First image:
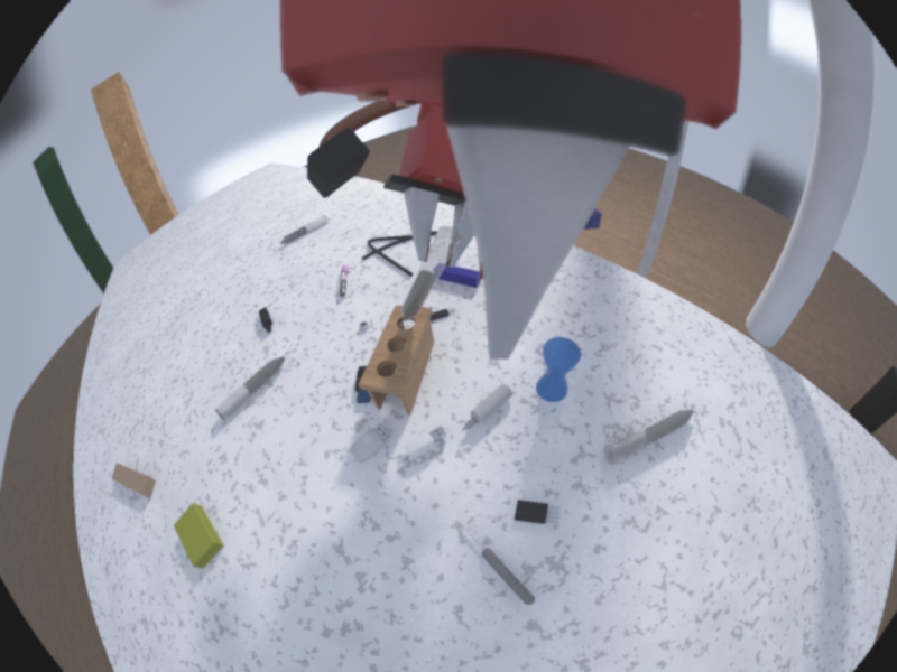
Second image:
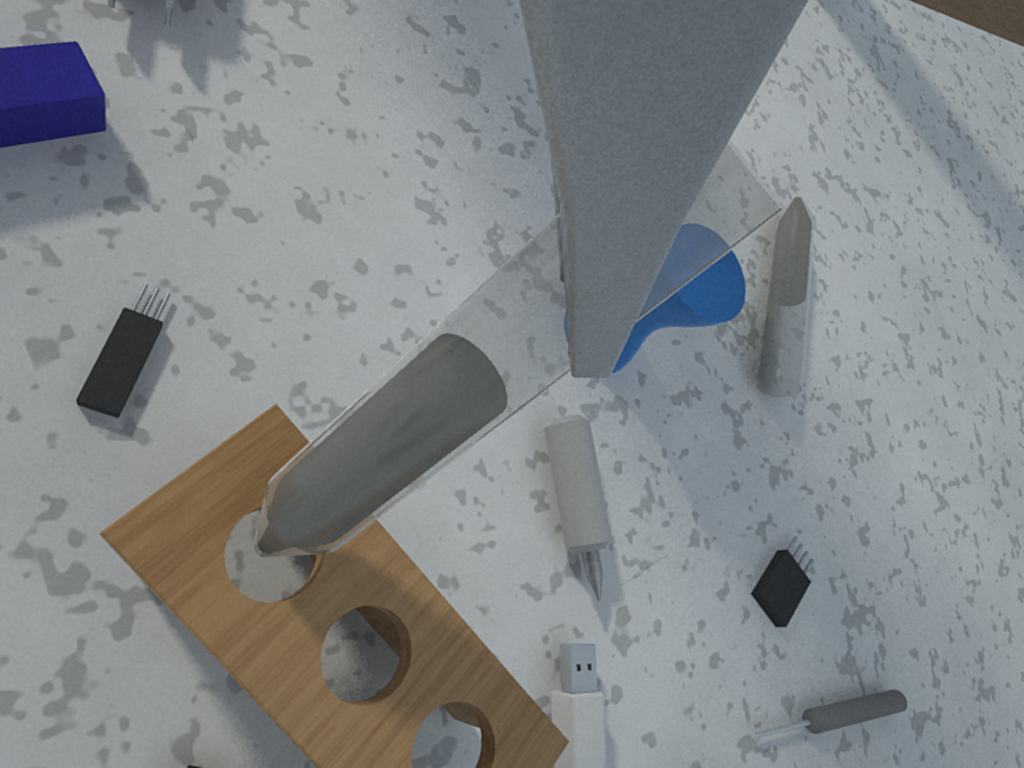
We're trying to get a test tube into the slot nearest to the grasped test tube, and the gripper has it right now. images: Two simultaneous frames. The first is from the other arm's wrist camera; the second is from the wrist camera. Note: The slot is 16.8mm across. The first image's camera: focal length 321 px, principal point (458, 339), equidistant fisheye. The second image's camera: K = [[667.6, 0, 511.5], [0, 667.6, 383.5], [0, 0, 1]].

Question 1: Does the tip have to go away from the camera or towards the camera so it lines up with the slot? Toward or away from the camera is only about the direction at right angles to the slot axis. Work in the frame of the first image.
Towards

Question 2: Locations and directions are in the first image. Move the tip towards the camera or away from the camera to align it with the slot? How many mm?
Towards, 2.4 mm

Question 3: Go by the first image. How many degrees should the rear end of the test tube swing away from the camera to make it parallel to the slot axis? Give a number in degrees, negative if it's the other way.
13.1

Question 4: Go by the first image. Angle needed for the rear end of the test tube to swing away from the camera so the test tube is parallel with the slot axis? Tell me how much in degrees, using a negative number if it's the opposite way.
13.1

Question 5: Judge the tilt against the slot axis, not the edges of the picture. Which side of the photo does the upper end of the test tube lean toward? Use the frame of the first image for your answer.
The right.
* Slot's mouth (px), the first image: (405, 322)
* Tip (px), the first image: (405, 319)
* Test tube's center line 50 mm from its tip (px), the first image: (425, 279)
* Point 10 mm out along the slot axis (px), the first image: (403, 314)
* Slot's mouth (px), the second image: (276, 552)
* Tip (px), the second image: (264, 547)
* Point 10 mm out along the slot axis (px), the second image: (288, 548)
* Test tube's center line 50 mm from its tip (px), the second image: (454, 387)
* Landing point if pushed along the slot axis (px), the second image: (262, 547)
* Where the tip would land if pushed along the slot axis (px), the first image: (405, 320)
